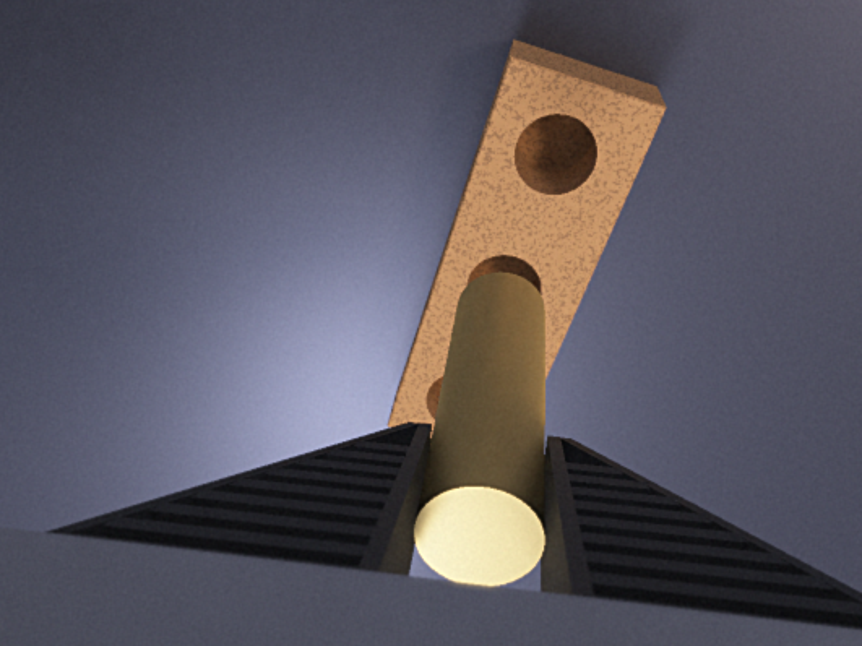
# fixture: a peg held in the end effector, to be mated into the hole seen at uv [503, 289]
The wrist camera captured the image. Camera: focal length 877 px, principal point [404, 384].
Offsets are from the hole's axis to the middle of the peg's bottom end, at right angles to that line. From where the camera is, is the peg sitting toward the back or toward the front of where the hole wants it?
front
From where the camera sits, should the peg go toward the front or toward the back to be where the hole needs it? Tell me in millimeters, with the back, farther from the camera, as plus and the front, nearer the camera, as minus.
+15 mm
